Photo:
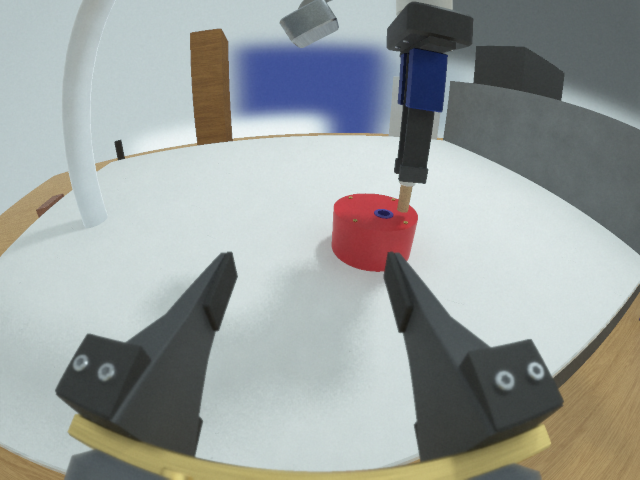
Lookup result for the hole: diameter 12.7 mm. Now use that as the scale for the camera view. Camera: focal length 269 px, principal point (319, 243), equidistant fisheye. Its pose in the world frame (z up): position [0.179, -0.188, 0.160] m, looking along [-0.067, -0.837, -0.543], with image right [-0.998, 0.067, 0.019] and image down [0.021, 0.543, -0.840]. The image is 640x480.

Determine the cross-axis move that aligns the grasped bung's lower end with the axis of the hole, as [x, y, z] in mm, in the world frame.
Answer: [17.3, -5.6, 0.0]

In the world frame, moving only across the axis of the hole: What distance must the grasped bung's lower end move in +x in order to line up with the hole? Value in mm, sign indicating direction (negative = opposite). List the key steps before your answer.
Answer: Move right ≈ -18.2 mm, along [-0.93, 0.37, 0.00]
Move away from the camera ≈ -1.2 mm, along [-0.37, -0.93, 0.00]
x: -18.2 × -0.93 + -1.2 × -0.37 = 17.4 mm
Final answer: 17.4

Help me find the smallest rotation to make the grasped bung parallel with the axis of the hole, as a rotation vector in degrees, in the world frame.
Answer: [0, 0, 0]

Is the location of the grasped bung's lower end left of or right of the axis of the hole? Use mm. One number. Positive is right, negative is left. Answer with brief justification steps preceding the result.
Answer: Tip at (402, 210), hole at (383, 212)
Gap along the axis ≈ 6.0 mm
Pushed straight in, it lands at (401, 215)
Its miss has a component of 17.9 px right
Scale that way ≈ 0.98 px/mm
Offset = 17.9 / 0.98 = 18.3 mm
Final answer: 18.3
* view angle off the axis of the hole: 65°
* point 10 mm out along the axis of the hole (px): (385, 203)
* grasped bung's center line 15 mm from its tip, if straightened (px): (404, 196)
